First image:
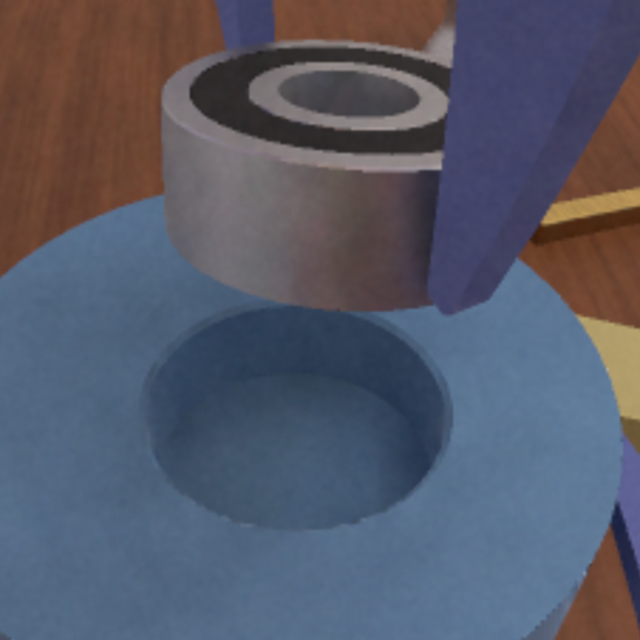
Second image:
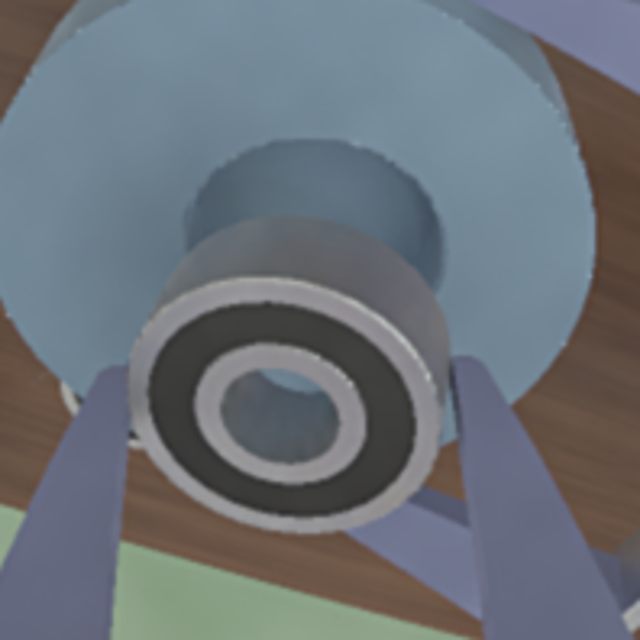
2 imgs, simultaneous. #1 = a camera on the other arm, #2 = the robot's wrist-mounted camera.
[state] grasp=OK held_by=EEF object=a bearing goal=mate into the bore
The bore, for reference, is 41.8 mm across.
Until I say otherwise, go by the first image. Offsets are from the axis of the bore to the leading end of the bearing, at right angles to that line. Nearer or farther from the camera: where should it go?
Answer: nearer
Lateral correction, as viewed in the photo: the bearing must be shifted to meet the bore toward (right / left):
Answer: Left
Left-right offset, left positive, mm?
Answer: -4.9 mm
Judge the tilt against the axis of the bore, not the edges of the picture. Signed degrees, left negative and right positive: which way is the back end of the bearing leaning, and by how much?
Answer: +2°
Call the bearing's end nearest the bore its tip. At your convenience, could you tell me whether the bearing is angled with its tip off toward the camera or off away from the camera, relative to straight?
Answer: Toward
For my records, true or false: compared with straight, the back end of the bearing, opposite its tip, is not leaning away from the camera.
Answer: False
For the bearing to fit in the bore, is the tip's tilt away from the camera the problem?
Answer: No
